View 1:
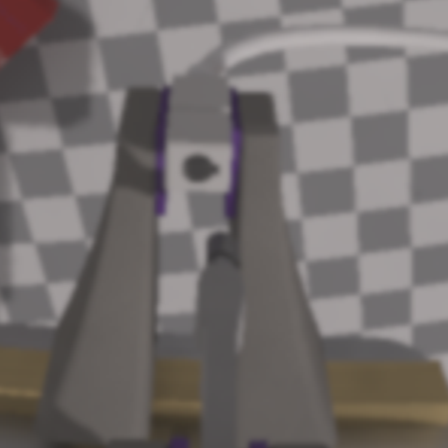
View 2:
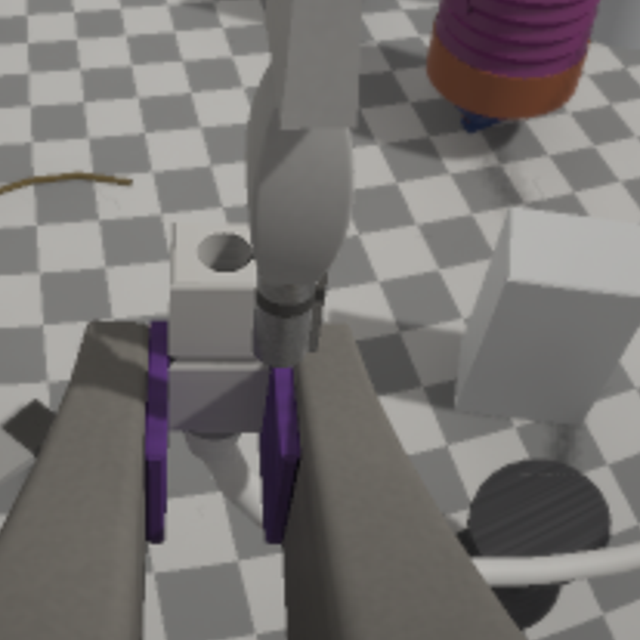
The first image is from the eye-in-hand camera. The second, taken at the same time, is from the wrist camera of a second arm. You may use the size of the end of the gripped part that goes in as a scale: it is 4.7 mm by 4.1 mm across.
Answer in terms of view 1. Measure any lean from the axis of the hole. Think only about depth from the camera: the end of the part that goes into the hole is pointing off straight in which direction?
Away from the camera
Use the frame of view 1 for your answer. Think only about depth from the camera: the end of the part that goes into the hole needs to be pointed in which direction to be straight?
Toward the camera
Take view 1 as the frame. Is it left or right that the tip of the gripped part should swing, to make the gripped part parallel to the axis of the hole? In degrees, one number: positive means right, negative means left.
-1
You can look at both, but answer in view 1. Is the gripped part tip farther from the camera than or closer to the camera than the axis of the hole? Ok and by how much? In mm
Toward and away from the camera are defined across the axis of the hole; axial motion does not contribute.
farther, 11 mm
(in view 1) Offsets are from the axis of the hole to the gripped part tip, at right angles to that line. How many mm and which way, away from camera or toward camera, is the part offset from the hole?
11 mm away from the camera.
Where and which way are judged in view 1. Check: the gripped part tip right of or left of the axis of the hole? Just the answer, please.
right
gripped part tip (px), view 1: (220, 242)
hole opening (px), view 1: (197, 168)
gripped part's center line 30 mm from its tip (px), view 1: (218, 380)
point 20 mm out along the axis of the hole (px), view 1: (195, 255)
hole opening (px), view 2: (224, 252)
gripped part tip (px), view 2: (279, 348)
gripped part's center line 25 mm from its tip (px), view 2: (307, 57)
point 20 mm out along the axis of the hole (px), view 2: (237, 52)
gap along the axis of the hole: 1 mm
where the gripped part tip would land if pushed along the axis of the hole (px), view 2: (277, 358)
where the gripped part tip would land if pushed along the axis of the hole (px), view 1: (220, 237)
